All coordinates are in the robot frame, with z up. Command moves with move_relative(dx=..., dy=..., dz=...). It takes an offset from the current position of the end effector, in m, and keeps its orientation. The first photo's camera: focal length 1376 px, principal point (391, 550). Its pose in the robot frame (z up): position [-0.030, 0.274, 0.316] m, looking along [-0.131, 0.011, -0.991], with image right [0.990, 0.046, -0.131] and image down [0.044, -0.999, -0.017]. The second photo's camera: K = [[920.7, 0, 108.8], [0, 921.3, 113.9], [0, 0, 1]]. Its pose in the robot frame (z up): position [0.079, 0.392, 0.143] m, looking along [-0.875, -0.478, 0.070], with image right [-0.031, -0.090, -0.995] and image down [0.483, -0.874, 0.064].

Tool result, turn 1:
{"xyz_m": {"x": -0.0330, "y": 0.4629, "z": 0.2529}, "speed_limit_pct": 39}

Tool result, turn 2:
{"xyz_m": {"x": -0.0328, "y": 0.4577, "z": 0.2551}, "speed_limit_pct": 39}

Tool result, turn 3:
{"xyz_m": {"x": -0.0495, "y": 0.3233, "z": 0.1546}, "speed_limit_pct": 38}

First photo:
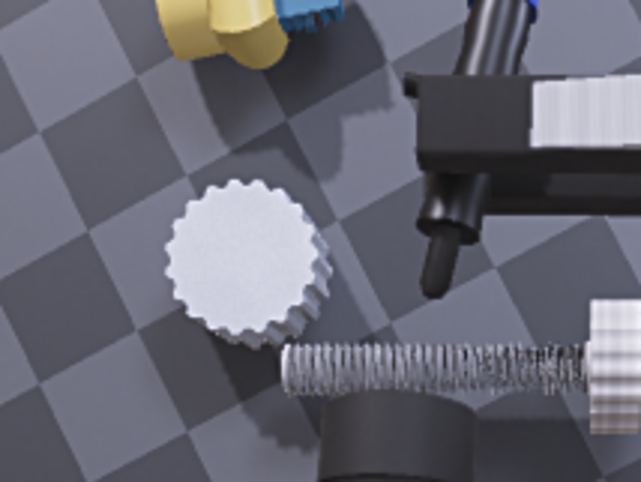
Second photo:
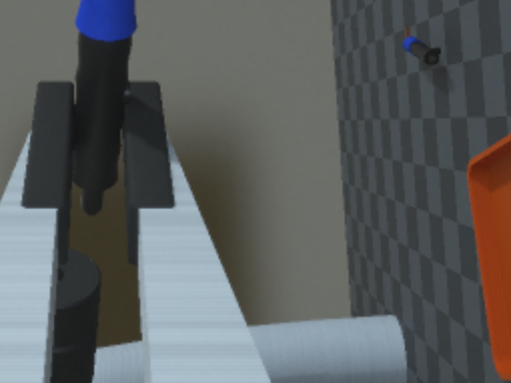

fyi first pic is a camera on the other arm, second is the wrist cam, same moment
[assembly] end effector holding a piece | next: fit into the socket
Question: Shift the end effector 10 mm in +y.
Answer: move_relative(dx=0.0000, dy=0.0100, dz=0.0000)
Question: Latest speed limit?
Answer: 38%
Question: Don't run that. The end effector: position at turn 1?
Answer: {"x": -0.0330, "y": 0.4629, "z": 0.2529}
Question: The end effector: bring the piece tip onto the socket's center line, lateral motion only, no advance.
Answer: move_relative(dx=-0.0020, dy=0.0009, dz=0.0060)
